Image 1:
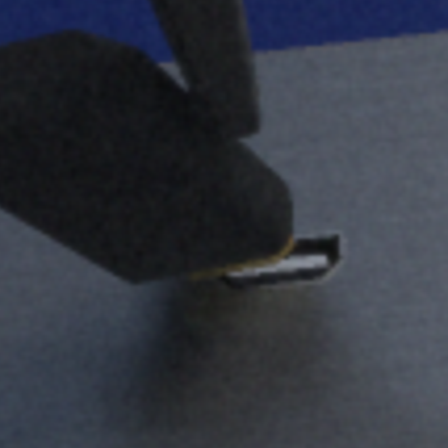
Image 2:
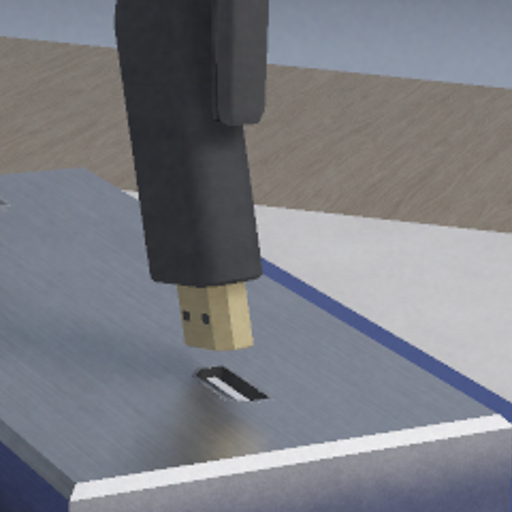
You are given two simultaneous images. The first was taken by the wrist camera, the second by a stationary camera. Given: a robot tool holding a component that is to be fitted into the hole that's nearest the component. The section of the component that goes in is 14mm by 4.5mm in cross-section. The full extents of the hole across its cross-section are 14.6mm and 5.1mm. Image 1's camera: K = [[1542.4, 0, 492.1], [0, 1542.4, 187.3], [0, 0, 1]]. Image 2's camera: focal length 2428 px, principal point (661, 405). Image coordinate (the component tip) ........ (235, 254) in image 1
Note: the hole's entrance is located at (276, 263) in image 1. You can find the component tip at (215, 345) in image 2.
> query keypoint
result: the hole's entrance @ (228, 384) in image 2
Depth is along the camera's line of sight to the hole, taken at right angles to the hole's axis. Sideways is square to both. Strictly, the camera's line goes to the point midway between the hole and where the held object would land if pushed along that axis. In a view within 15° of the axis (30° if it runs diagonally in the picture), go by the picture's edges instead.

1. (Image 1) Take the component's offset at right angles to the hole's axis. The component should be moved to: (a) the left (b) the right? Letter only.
b
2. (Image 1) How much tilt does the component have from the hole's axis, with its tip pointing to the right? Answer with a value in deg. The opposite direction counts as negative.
12.9
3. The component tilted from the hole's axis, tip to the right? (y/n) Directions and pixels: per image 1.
yes
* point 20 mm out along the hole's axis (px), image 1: (248, 193)
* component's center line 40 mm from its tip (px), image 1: (61, 126)
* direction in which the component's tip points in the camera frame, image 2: [0.10, 0.98, 0.18]
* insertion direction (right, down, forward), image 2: [-0.06, 0.94, 0.33]
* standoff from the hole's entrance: 4.2 mm
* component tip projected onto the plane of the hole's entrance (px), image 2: (215, 375)
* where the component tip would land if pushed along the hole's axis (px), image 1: (241, 267)
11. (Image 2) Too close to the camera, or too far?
Too far.
